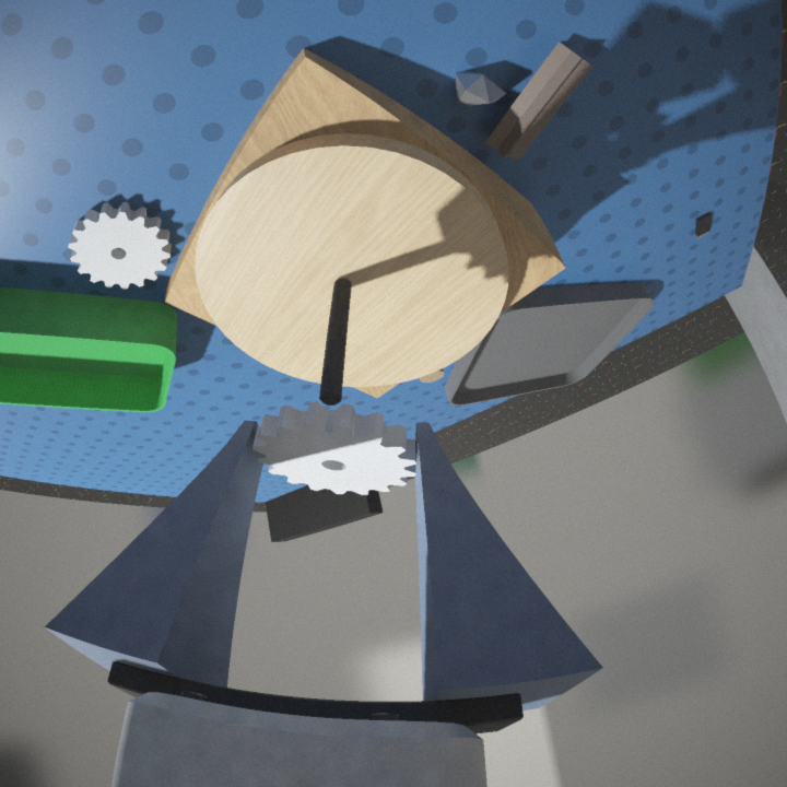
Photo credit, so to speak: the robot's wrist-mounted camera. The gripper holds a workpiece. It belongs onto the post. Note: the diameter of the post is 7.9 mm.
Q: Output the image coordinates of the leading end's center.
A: [336, 445]
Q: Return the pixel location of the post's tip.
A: [330, 401]
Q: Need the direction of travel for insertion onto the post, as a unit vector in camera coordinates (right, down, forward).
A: [0.00, -0.83, 0.56]
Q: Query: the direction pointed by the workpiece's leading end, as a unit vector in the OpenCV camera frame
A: [0.06, -0.83, 0.56]
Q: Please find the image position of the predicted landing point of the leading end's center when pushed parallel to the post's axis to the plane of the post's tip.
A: [339, 404]
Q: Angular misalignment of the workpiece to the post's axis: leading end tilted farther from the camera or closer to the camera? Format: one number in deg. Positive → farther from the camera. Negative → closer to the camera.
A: -1
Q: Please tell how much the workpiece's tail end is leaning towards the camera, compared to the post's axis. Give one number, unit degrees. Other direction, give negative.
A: -1
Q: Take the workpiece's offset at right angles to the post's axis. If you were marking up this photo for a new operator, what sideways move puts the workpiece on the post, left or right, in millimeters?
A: Left, 3.5 mm
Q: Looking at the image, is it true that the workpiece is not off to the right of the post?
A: No
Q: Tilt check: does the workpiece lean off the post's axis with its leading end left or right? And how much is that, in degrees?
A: Right, 3°
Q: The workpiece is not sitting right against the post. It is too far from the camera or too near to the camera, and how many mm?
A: Too far from the camera, by 1.2 mm.
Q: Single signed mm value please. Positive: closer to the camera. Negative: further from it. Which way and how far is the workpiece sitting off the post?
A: -1.2
